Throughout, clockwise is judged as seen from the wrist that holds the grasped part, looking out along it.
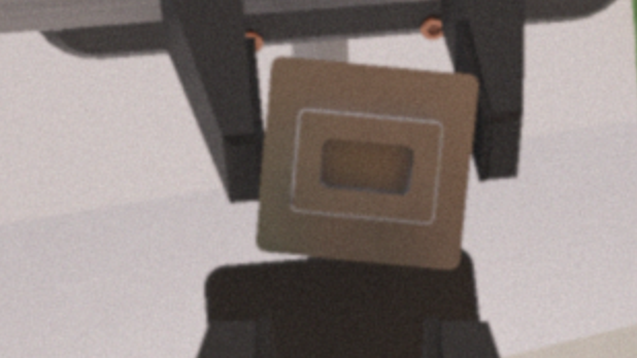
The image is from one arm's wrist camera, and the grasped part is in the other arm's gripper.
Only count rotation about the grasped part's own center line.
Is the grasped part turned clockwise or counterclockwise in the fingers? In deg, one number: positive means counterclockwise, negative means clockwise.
10
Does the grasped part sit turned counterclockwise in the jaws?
yes
